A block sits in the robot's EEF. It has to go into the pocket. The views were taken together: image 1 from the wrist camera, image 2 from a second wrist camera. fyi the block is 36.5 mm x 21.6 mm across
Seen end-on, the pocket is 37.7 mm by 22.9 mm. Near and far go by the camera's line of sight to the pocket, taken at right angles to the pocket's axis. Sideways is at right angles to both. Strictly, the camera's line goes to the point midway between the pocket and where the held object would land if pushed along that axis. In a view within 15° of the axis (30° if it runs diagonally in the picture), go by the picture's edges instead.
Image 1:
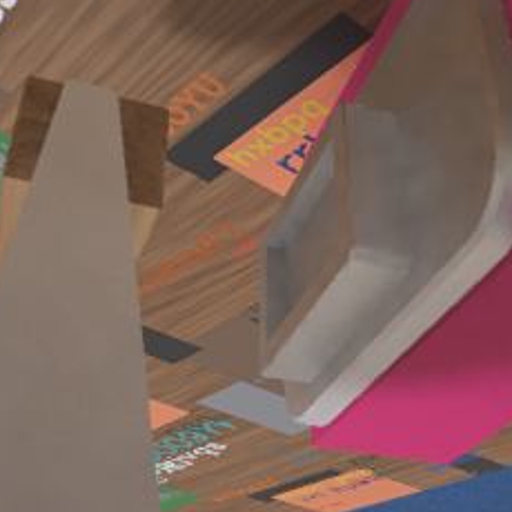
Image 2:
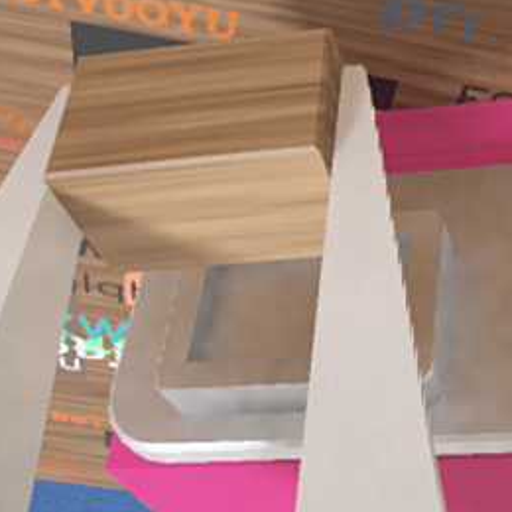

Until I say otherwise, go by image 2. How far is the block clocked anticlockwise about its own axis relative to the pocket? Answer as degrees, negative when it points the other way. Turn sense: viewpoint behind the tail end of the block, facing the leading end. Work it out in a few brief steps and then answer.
Across its leading end, its midline runs from (133, 215) to (360, 193)
Matched to the pocket, that would run from (134, 210) to (359, 198)
So it's rolled about 3° anticlockwise
=> +3
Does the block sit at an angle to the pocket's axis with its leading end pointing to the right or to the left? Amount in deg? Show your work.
Leading end at (245, 204)
20 mm back along its center line: (200, 119)
If it were straight, that would be at (194, 119)
The difference has a component of 5.2 px to the right
At about 7.54 px/mm, that's 5.2 / 7.54 = 0.7 mm
Its tail end leans asin(0.7 / 20) = 2° that way, so its leading end points to the left
=> Left, 2°
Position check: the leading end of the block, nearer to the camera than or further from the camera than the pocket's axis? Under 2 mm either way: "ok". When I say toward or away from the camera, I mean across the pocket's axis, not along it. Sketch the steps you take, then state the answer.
Image 2: leading end at (245, 204), pocket at (301, 296)
Image 1: leading end at (140, 221), pocket at (297, 245)
Let g be the gap along the axis, d the offset away from image 2's camera, and s the offset to the right in image 2
s ≈ -0.3 mm
In image 2 it looks 16.1 mm out along the axis: 0.58 g + 0.81 d = 16.1
In image 1 it looks 28.0 mm out along the axis: 0.96 g + 0.27 d - 0.11 s = 28.0
Solving: g = 29.5 mm, d = -1.2 mm
=> ok
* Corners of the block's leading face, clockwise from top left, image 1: (170, 114), (162, 209), (114, 320), (124, 231)
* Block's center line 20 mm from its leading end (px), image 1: (27, 198)
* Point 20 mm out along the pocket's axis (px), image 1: (193, 226)
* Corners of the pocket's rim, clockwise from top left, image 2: (211, 247), (412, 233), (403, 351), (186, 362)
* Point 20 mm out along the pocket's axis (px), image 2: (263, 232)
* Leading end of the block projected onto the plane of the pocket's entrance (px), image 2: (303, 303)
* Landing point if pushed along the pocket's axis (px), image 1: (298, 250)
